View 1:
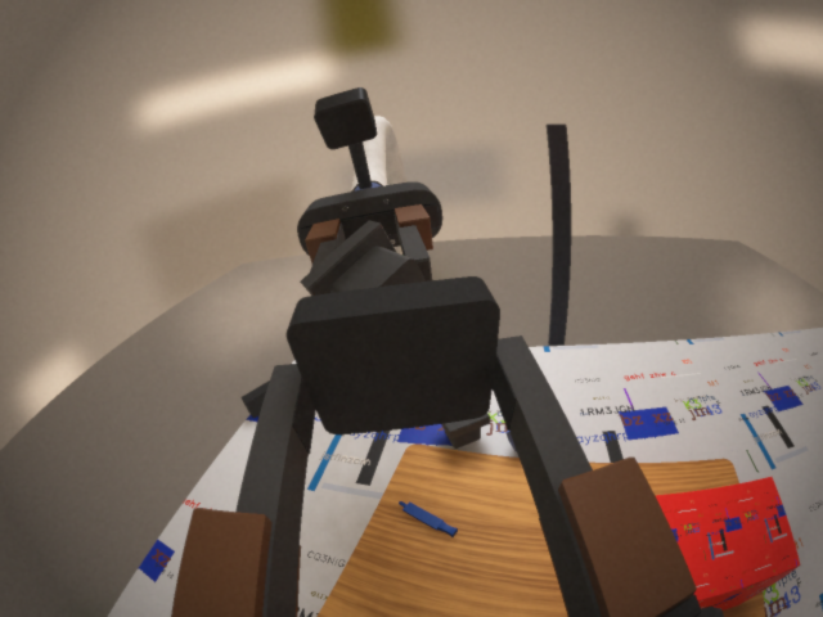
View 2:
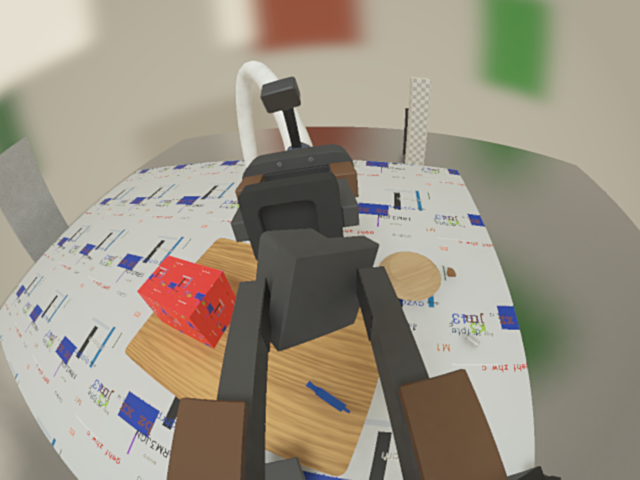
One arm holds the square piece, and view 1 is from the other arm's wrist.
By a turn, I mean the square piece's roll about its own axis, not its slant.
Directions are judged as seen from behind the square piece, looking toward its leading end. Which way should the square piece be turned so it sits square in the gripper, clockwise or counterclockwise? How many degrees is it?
19.9° counterclockwise
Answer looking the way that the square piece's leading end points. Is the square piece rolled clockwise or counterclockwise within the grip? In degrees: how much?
19.9° clockwise
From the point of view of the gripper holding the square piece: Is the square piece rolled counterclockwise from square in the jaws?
no
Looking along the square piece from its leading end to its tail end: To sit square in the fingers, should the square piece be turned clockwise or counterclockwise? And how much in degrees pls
19.9° clockwise
